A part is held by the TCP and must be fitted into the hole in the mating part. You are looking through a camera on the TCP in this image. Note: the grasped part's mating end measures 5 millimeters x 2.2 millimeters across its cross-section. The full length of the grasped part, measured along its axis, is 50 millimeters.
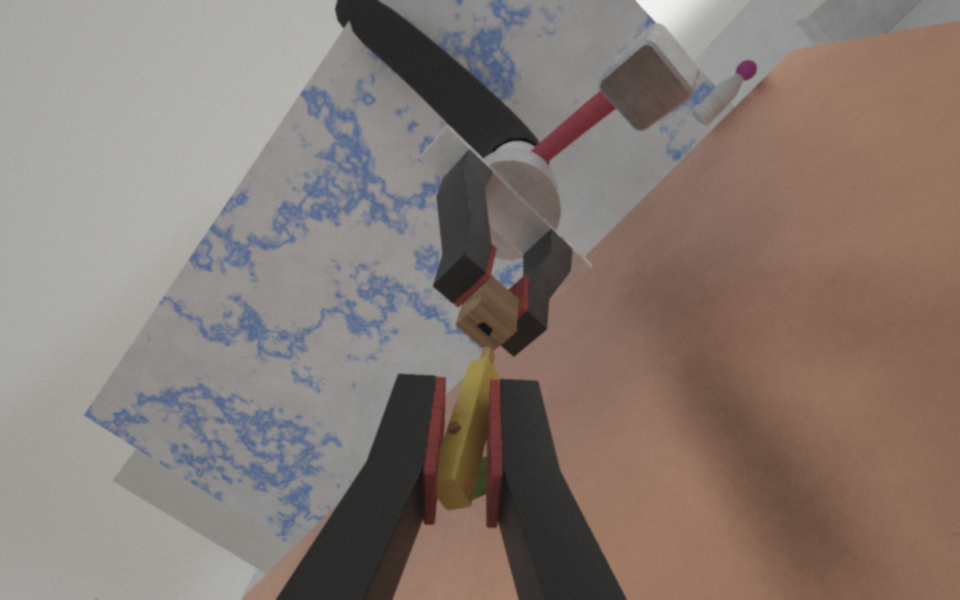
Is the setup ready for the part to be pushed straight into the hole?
No. Swing the part's rear end 4° right and 6° closer to the camera, pivoting on its tip. Turn it 21° counterclockwise, as seen from its rear end. Move the part 3 mm left. Then guide it straight in.
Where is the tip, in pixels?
[489, 352]
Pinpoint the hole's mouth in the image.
[485, 328]
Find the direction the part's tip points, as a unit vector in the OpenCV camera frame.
[0.19, -0.49, 0.85]
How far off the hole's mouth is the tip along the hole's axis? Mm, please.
14 mm
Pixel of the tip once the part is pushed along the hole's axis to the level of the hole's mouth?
[493, 329]
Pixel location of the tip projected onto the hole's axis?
[481, 350]
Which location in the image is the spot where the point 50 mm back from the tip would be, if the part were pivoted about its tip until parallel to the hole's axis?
[468, 480]
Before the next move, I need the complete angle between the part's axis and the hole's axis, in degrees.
7°
